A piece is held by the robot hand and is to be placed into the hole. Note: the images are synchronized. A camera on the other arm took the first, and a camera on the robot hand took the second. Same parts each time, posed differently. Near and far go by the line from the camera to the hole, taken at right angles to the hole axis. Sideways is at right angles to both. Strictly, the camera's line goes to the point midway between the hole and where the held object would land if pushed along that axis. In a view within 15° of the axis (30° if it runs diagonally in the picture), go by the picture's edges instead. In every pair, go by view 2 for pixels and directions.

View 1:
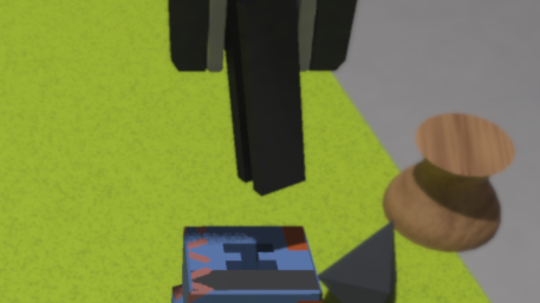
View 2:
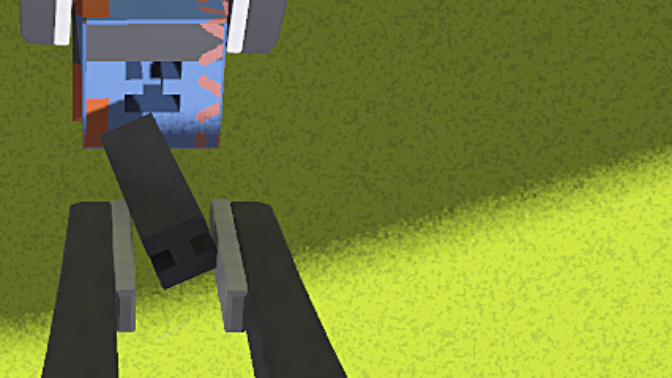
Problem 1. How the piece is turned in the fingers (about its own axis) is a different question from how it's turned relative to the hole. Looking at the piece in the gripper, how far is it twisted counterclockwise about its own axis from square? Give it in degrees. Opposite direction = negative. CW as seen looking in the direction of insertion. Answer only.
23
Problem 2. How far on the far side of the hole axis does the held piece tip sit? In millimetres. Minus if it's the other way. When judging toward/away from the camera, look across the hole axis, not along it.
3
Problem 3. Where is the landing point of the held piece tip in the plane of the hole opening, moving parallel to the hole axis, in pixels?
(132, 111)
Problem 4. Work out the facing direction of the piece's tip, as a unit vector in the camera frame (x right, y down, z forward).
[-0.10, -0.48, 0.87]

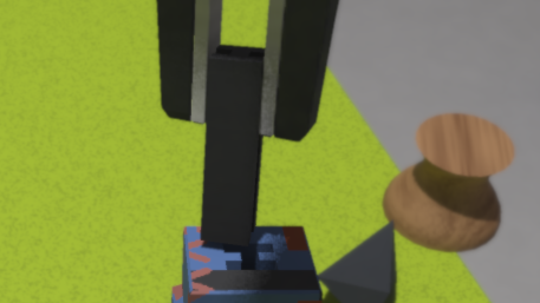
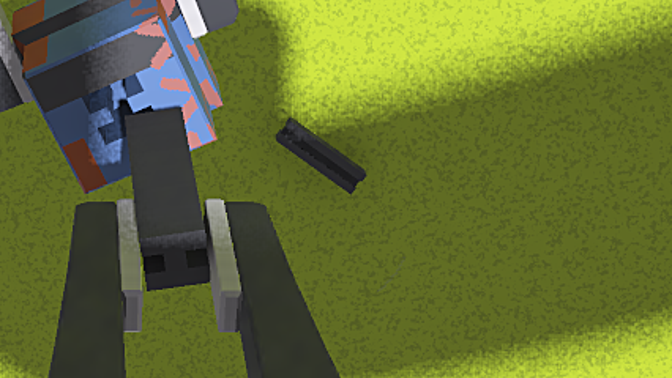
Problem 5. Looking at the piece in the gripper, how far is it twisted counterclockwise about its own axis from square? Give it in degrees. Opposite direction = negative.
9
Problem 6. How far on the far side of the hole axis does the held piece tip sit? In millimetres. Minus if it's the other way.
4
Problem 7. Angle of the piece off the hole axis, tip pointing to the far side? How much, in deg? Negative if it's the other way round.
-4
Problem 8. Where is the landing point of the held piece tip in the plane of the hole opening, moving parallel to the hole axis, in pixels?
(156, 132)
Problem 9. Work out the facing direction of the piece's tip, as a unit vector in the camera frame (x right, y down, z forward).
[0.02, -0.56, 0.83]

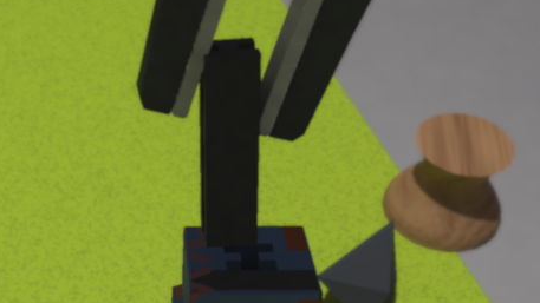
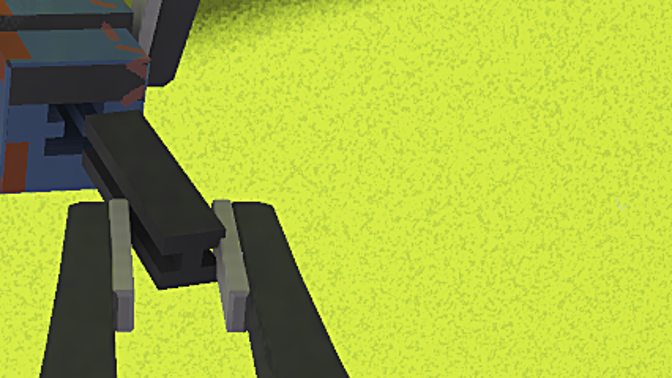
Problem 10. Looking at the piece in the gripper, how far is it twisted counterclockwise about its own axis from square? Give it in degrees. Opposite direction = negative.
-4
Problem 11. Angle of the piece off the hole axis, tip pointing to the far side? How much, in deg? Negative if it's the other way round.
-4
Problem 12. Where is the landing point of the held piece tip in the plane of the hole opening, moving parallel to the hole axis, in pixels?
(100, 122)
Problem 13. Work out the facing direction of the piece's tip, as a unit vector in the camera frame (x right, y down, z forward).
[-0.26, -0.55, 0.79]
